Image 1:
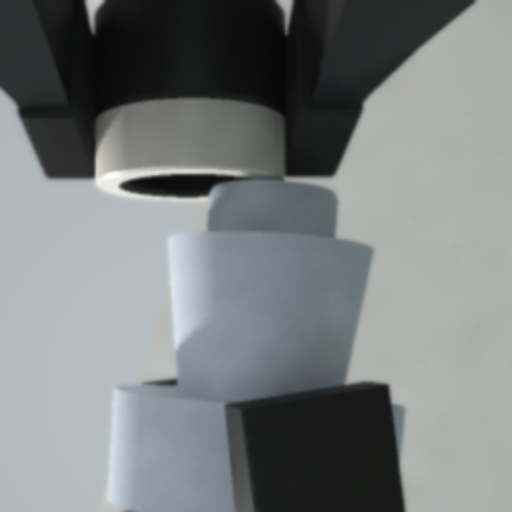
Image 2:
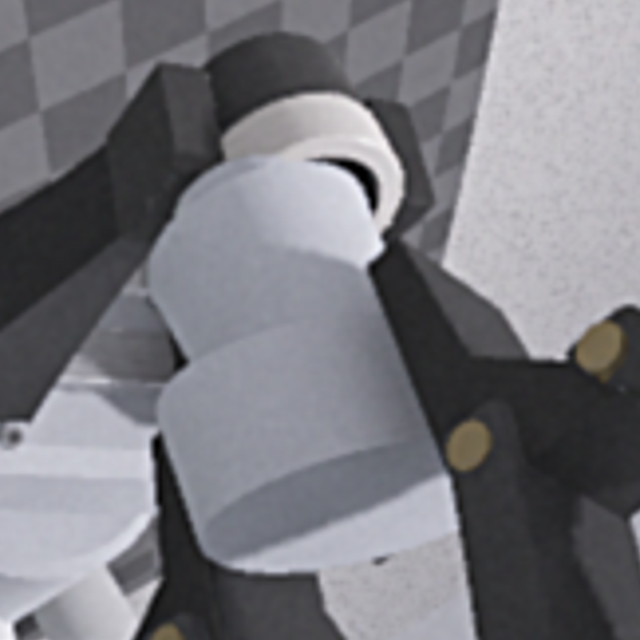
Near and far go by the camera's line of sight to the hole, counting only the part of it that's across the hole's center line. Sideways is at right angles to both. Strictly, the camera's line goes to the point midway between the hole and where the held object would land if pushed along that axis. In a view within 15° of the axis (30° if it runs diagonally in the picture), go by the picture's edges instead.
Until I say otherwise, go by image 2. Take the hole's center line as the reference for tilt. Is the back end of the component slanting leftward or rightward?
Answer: It slants rightward.
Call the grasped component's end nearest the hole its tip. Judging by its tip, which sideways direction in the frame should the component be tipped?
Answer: Right
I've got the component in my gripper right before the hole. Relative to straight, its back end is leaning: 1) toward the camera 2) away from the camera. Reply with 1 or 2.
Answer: 2
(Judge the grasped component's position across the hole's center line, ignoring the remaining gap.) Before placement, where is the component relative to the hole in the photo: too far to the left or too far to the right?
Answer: It's too far to the left.
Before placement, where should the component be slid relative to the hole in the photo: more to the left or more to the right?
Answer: It should be slid more to the right.
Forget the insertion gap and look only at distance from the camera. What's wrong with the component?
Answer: Too close to the camera.
